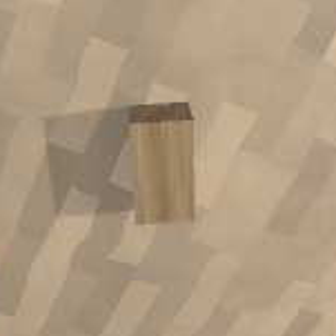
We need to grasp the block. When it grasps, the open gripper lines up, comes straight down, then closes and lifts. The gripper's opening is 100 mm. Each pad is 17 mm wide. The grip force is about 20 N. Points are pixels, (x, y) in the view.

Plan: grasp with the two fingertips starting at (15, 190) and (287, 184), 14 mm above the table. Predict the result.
It's held firmly, and lifts cleanly.
